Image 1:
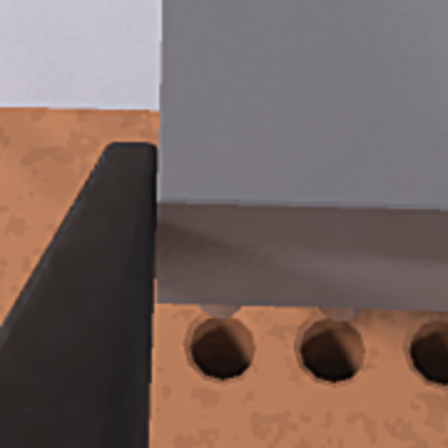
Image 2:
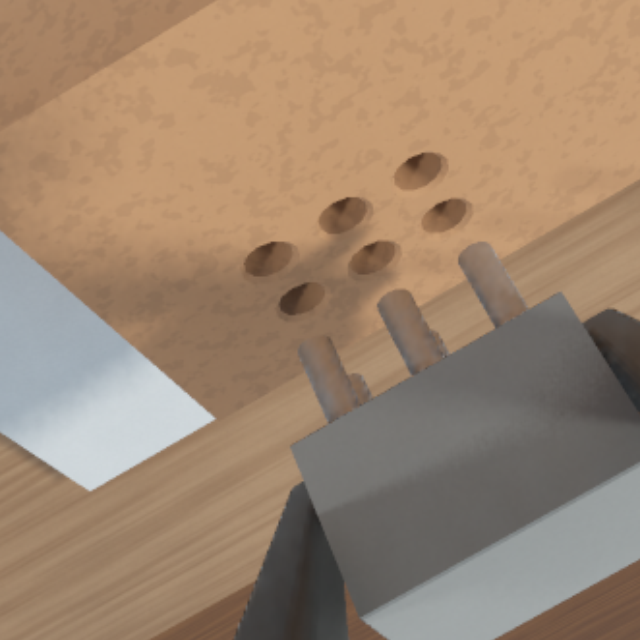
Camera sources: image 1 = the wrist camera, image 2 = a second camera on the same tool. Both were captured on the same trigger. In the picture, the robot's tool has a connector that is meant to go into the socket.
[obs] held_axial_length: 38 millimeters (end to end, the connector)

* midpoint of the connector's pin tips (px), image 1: (337, 242)
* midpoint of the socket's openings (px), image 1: (331, 294)
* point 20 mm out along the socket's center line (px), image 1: (350, 223)
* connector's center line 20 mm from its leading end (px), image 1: (358, 159)
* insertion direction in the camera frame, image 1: [-0.02, 0.56, 0.83]
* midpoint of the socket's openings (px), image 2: (360, 240)
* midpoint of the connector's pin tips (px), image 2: (409, 321)
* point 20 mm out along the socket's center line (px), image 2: (415, 348)
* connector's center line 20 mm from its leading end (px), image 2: (472, 443)
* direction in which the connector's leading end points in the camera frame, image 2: [-0.35, -0.69, 0.64]
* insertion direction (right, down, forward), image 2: [-0.35, -0.69, 0.64]
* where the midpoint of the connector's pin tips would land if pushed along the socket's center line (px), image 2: (364, 235)
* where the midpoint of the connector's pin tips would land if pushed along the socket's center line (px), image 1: (323, 298)
